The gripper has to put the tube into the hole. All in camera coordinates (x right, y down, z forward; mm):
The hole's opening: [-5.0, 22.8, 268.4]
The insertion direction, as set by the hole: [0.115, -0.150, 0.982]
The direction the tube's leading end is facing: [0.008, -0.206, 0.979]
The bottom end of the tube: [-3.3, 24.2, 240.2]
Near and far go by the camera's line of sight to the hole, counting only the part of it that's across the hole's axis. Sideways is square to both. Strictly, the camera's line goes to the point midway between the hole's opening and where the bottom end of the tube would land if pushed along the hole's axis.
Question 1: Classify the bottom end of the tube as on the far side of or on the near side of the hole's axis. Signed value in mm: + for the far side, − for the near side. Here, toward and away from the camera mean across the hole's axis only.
-5

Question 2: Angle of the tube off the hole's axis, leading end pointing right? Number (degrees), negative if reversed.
-7

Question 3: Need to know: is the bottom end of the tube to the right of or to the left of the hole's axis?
Right
